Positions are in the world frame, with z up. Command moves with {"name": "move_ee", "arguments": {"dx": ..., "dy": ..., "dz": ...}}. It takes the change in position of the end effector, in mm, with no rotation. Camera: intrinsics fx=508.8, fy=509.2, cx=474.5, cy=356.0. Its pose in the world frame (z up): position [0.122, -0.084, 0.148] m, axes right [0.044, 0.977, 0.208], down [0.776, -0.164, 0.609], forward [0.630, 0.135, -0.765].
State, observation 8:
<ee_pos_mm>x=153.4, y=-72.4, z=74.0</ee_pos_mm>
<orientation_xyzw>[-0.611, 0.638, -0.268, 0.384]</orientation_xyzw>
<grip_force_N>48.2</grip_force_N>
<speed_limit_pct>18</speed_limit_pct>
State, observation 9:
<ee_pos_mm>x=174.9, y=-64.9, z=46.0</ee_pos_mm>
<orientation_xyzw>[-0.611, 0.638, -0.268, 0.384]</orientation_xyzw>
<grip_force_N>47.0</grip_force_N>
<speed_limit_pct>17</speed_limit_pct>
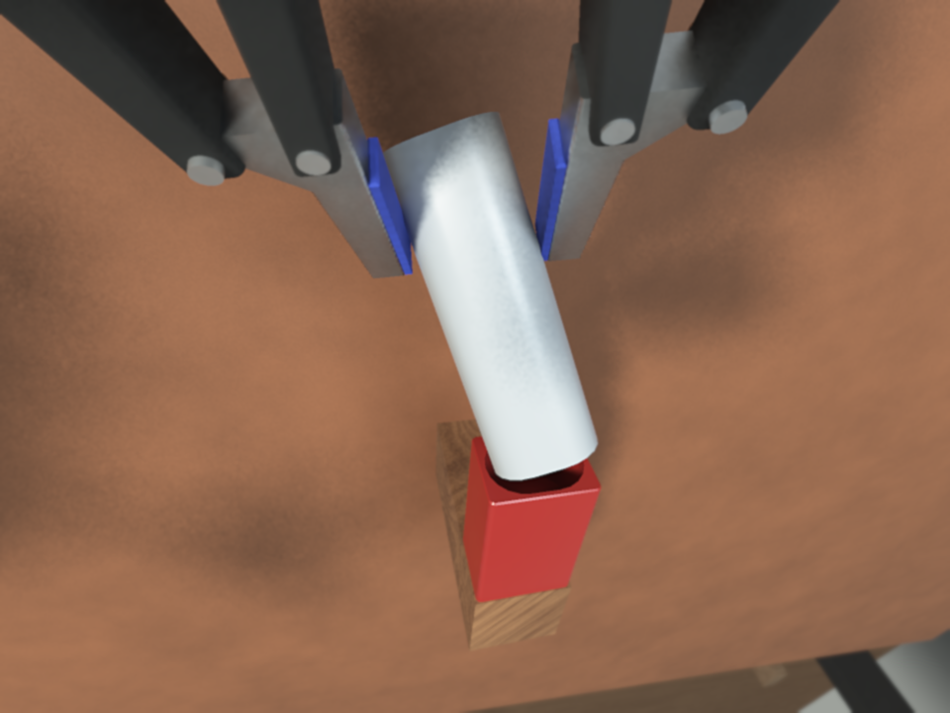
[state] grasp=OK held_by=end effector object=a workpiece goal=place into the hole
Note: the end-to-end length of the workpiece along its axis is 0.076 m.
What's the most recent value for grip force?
47.0 N
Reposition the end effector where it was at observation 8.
{"name": "move_ee", "arguments": {"dx": -21.5, "dy": -7.5, "dz": 28.0}}
